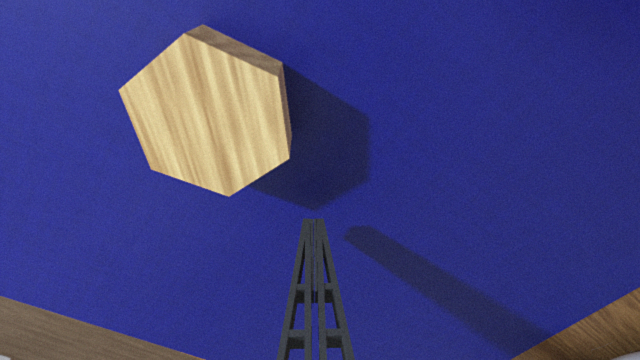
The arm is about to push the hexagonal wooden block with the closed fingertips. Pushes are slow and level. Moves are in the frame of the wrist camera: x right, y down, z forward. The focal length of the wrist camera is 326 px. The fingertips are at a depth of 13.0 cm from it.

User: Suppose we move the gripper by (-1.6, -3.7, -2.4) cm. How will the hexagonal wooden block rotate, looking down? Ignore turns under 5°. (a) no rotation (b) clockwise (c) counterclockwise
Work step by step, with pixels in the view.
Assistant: The push goes from (313, 226) to (262, 124).
In the view, it goes mostly up.
The center of mass is at (216, 115).
The push's line passes right of the center of mass.
Pushing up, right of the center of mass, turns it counterclockwise.
Answer: c
